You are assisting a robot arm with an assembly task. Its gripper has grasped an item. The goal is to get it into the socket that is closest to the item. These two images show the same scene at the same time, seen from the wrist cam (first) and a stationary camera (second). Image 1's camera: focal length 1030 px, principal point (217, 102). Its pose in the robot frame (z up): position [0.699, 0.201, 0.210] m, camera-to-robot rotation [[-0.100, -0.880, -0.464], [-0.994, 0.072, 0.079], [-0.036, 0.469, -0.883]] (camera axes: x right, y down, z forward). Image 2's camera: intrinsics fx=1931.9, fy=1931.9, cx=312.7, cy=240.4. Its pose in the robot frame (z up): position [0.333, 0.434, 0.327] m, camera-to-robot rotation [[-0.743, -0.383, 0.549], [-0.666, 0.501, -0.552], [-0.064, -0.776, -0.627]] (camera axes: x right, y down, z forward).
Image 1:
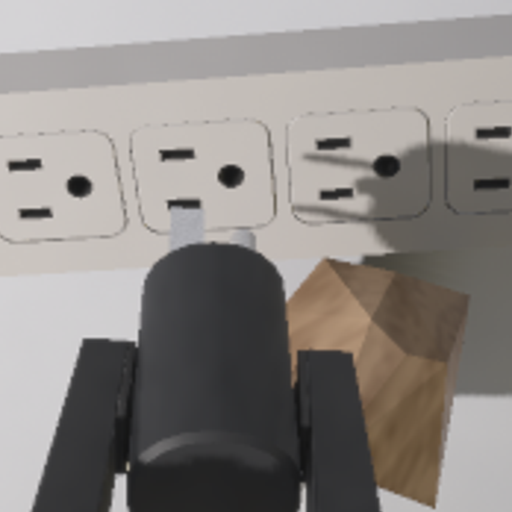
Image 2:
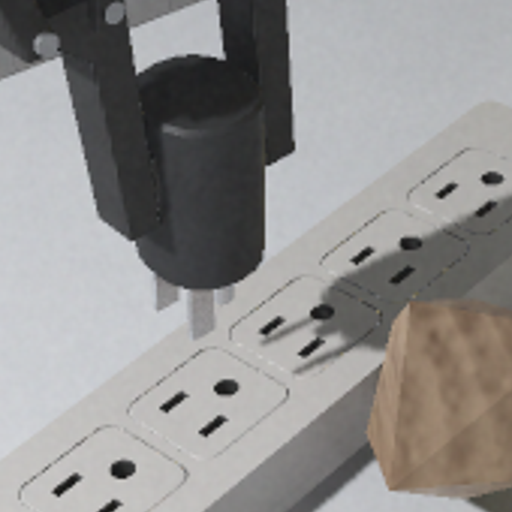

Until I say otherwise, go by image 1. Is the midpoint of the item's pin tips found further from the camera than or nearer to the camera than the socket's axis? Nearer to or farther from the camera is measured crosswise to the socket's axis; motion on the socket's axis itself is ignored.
nearer
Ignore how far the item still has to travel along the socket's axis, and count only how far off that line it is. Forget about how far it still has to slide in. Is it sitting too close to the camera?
Yes
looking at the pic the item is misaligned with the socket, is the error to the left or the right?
to the right
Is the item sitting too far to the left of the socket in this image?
No
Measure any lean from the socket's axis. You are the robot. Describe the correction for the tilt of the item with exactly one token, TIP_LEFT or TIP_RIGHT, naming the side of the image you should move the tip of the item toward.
TIP_RIGHT
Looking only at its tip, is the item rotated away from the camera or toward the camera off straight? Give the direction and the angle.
Toward the camera, 4°
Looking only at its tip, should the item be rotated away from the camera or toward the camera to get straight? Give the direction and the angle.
Away from the camera, 4°
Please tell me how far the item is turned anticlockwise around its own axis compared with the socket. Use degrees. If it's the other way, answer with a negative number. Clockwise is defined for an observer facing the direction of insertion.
-8
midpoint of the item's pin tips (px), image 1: (213, 236)
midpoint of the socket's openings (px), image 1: (204, 178)
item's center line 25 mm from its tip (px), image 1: (213, 328)
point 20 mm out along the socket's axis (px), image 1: (199, 231)
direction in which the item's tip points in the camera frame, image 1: [-0.01, -0.53, 0.85]
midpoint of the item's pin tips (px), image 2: (202, 310)
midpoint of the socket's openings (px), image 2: (208, 401)
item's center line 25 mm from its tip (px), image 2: (199, 224)
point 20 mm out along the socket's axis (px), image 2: (200, 336)
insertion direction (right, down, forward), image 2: [0.06, 0.78, 0.63]
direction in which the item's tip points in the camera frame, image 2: [-0.01, 0.76, 0.65]
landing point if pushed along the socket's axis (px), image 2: (212, 390)
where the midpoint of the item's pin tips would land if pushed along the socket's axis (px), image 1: (217, 170)
